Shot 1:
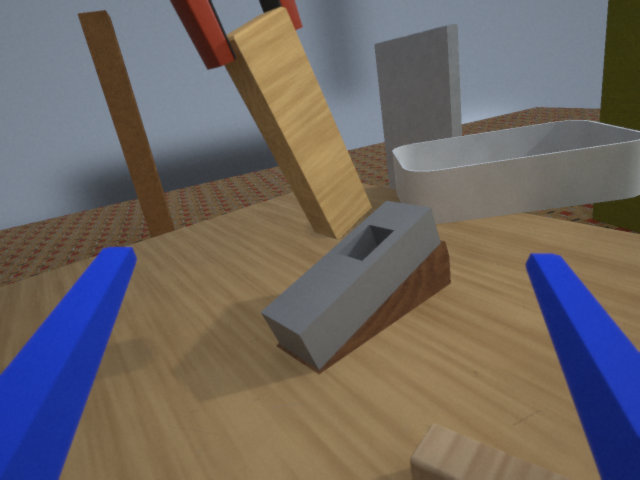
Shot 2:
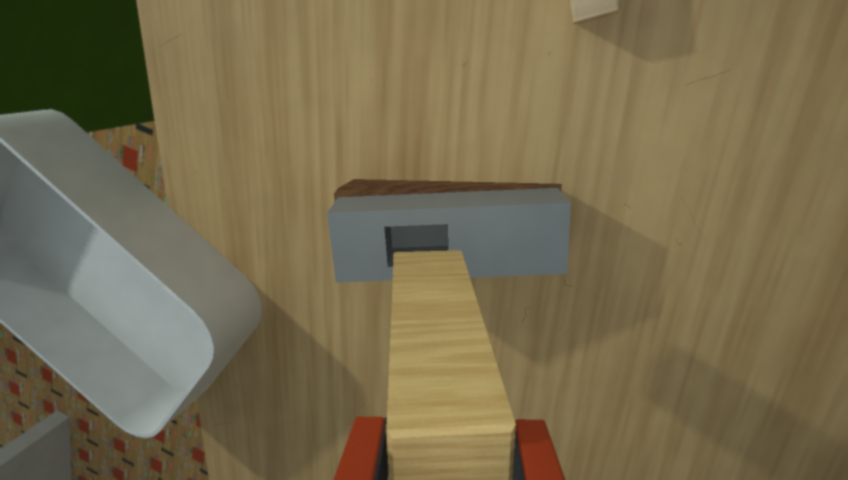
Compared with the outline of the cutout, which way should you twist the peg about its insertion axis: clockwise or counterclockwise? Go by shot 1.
Twist it counterclockwise.

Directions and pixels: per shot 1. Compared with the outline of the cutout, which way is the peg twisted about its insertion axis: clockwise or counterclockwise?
It's twisted clockwise.

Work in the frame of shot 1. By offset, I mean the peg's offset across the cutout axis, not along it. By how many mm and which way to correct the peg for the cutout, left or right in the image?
7.0 mm right

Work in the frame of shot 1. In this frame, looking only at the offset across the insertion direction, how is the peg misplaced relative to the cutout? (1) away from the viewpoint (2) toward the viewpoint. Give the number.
1

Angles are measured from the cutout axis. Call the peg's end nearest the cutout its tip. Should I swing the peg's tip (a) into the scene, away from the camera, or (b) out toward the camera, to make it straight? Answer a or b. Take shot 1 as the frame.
b

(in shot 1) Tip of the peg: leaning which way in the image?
Right

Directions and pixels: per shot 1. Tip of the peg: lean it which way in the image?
Left
